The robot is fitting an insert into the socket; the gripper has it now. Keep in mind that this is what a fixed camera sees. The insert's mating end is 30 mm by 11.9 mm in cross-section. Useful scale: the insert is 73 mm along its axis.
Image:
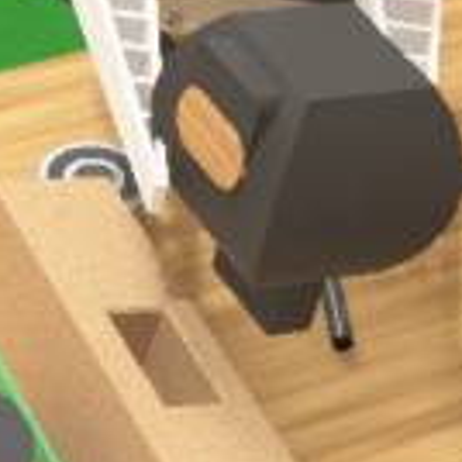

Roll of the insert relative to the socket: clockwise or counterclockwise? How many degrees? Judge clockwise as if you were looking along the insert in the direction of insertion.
Counterclockwise, 2°

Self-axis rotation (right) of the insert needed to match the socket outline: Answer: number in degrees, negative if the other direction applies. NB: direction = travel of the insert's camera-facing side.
-2

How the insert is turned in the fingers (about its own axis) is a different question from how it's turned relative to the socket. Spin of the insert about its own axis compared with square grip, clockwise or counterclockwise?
Counterclockwise

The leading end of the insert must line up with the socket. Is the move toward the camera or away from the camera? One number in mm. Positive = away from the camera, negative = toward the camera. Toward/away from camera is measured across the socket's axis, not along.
-28

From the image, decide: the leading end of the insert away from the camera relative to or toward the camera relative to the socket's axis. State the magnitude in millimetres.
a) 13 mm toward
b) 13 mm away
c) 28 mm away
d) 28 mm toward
c

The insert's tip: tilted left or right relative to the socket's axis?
Right

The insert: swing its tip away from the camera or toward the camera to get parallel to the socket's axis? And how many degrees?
Away, 1°

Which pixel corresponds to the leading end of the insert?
[259, 299]

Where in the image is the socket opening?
[165, 355]

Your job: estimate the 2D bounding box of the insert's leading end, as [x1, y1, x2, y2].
[212, 264, 306, 337]

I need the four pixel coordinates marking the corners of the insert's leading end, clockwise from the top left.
[212, 269], [251, 264], [306, 331], [267, 337]

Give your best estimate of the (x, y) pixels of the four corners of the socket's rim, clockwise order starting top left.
[108, 311], [165, 308], [224, 399], [166, 404]

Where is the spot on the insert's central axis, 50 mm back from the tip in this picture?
[308, 131]

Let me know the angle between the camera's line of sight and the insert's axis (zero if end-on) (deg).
56°

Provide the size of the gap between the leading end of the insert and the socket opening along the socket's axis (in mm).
6 mm

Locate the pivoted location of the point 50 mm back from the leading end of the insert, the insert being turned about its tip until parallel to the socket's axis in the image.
[324, 137]

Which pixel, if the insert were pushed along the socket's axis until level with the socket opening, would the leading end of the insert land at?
[252, 316]

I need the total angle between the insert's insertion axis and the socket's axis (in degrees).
5°

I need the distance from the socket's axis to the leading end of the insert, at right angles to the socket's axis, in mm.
33 mm
